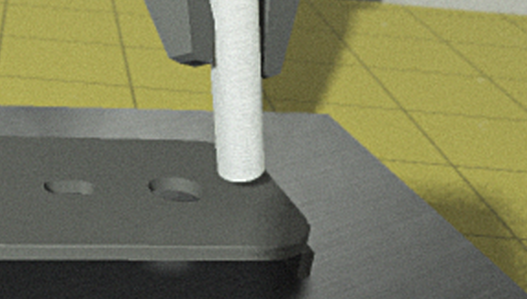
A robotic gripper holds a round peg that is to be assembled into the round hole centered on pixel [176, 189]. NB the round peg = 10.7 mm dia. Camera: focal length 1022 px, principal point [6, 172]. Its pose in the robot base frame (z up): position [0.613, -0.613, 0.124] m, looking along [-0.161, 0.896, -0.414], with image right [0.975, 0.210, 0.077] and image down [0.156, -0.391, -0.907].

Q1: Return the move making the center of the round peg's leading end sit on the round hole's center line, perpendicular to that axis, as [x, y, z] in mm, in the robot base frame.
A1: [-13.8, 3.8, 0.0]

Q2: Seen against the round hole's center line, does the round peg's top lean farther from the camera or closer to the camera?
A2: Closer

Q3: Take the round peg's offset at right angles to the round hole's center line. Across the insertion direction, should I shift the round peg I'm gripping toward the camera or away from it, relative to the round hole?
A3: I should shift it away from the camera.

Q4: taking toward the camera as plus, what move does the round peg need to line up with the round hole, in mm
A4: -3 mm

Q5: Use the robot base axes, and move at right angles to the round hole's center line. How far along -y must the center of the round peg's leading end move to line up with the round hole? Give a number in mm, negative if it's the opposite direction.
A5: -4

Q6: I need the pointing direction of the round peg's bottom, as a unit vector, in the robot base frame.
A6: [0.20, 0.21, -0.96]

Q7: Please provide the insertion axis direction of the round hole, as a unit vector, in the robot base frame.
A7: [0.00, 0.00, -1.00]

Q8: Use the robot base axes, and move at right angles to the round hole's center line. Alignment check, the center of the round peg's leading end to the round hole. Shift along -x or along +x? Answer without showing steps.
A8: -x

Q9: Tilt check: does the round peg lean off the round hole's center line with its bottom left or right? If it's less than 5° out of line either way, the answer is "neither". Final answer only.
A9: Right

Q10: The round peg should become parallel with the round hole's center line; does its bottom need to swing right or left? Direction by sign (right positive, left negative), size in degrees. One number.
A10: -11

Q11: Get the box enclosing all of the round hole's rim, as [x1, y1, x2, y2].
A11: [148, 176, 205, 201]

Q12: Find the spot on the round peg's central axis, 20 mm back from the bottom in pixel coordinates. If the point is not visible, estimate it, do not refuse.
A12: [237, 95]

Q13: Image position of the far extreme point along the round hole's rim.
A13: [179, 177]

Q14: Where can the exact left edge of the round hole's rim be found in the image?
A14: [148, 184]

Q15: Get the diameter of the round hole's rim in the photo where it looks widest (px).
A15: 58

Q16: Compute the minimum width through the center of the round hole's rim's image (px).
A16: 24

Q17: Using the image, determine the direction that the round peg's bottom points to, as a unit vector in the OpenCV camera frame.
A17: [0.17, 0.82, 0.55]

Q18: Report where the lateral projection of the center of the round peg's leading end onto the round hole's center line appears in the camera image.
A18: [182, 153]

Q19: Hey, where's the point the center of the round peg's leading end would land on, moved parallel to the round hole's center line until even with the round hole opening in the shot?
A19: [233, 204]
